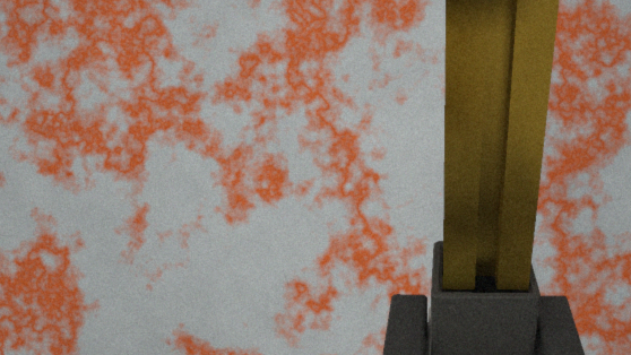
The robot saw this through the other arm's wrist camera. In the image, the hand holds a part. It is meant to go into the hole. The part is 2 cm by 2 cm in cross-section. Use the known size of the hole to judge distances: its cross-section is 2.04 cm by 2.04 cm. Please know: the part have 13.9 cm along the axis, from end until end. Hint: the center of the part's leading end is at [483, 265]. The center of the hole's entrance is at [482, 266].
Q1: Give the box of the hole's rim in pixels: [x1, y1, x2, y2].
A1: [441, 244, 529, 290]
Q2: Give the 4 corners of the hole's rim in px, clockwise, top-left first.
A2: [442, 244], [518, 245], [529, 290], [441, 290]
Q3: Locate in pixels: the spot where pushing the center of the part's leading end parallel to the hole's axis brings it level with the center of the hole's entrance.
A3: [482, 266]
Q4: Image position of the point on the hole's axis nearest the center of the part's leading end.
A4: [482, 265]
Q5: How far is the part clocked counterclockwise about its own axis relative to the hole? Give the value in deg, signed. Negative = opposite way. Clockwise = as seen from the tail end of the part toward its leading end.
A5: 0.0
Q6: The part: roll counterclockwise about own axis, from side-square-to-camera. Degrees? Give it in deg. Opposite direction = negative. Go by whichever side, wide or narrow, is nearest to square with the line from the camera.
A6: +5.3
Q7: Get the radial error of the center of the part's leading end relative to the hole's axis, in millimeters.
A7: 0
